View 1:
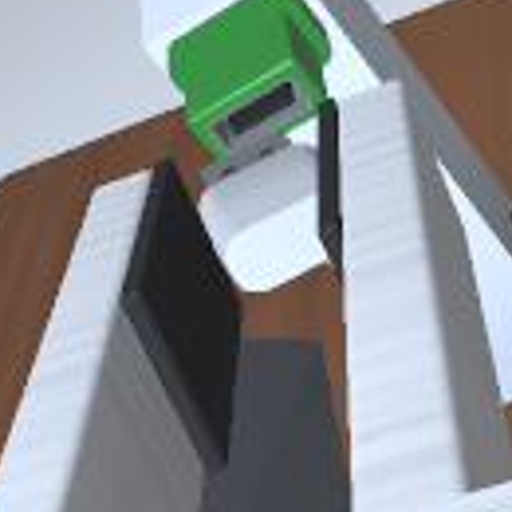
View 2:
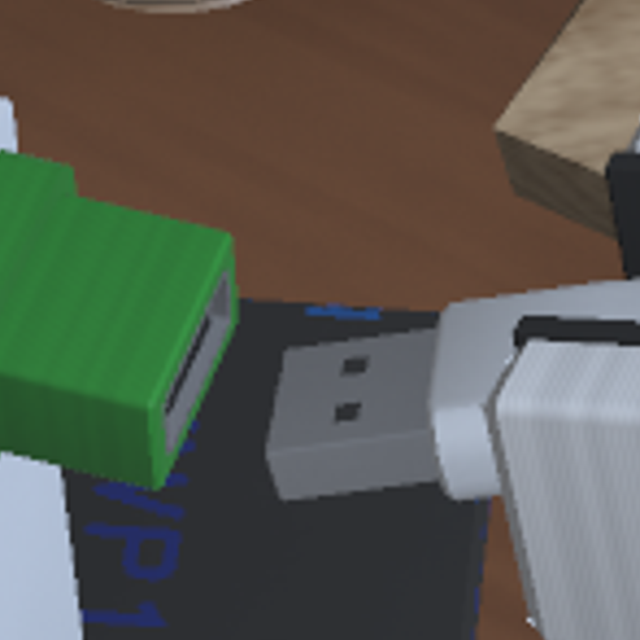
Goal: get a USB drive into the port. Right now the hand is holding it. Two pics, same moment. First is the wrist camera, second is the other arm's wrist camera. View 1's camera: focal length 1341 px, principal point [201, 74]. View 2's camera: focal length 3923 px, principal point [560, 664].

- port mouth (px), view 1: [259, 115]
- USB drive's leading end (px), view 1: [247, 163]
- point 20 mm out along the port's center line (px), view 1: [276, 210]
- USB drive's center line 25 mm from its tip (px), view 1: [286, 227]
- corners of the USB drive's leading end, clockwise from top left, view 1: [198, 170], [281, 128], [295, 157], [213, 199]
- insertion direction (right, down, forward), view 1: [-0.06, -0.55, 0.83]
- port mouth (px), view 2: [197, 362]
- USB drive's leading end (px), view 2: [281, 424]
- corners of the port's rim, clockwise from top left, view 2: [225, 273], [228, 321], [169, 451], [165, 404]
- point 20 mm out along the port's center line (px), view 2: [465, 427]
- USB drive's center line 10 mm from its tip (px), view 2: [418, 406]
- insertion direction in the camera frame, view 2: [-0.96, -0.24, 0.15]
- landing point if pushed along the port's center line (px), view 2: [183, 400]
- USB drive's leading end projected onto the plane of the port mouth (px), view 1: [242, 130]
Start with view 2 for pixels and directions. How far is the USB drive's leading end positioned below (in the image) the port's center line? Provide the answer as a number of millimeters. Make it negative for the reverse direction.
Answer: 3
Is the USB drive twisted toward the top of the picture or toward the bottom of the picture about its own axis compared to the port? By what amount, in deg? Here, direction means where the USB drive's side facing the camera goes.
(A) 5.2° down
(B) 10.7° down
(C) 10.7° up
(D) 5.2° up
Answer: C
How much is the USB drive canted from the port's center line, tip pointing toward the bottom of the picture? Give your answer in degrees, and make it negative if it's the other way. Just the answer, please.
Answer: 20.9
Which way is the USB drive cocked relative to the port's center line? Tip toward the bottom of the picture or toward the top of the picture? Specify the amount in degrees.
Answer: down, 20.9°
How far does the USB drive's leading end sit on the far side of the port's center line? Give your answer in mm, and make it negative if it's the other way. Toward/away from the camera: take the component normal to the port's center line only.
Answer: -1
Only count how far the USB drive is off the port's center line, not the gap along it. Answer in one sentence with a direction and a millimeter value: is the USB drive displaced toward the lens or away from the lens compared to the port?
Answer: It is displaced 1 mm toward the lens.
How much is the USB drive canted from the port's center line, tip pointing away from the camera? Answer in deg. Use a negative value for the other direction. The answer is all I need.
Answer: 2.0
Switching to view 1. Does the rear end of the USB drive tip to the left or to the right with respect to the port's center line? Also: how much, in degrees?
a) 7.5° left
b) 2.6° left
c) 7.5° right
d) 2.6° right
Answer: c
